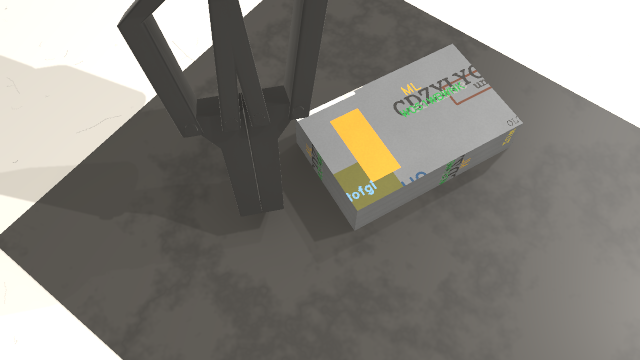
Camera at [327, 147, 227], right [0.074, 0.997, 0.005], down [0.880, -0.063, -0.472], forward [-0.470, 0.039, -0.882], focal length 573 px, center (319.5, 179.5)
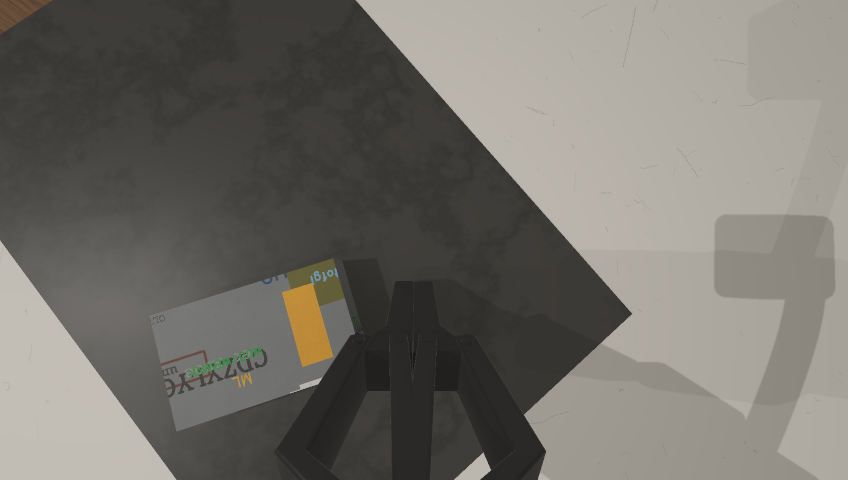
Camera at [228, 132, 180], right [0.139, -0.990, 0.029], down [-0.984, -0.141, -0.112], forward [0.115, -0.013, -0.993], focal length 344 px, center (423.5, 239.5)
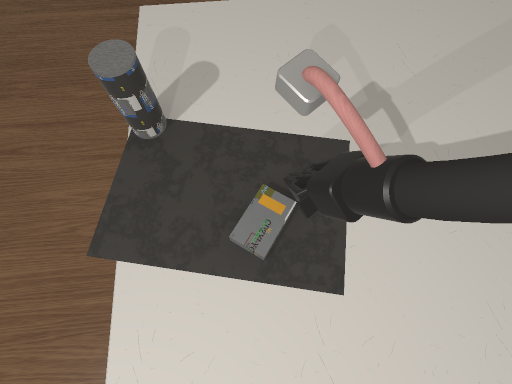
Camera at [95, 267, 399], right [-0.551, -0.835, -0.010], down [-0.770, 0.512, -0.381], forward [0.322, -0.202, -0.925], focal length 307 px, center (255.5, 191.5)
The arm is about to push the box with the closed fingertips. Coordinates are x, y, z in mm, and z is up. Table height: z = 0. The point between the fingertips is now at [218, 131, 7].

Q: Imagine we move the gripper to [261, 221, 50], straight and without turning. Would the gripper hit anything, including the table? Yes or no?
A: Yes

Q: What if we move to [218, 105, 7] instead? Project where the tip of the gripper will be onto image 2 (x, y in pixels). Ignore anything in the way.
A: [465, 306]

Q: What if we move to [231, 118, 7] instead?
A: [441, 276]
